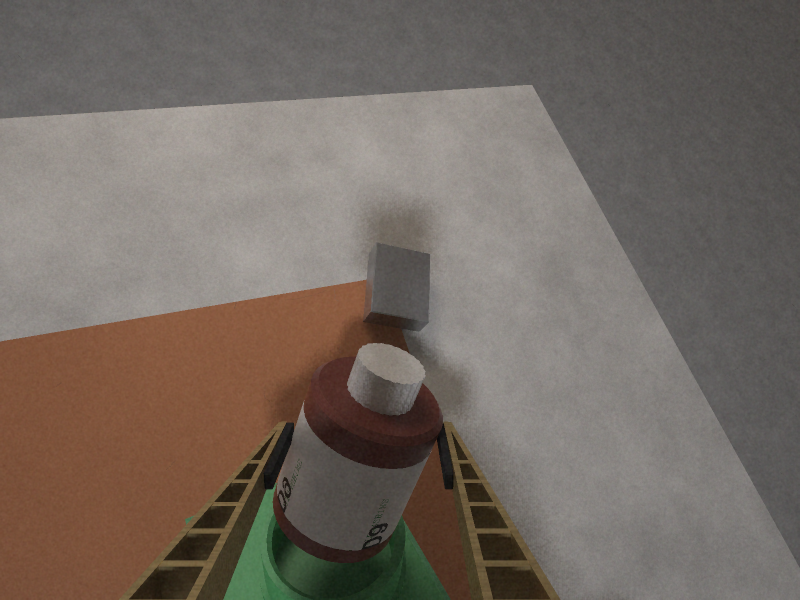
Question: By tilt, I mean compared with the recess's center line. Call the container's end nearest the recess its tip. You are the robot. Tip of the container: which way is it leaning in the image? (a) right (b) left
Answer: b

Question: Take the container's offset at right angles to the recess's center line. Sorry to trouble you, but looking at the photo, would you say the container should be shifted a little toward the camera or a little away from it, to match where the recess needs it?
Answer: away

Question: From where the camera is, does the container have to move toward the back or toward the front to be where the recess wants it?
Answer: back

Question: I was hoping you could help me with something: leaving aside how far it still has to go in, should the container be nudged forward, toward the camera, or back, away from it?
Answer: back

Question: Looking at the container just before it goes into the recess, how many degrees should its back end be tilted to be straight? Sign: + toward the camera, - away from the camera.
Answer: +11°
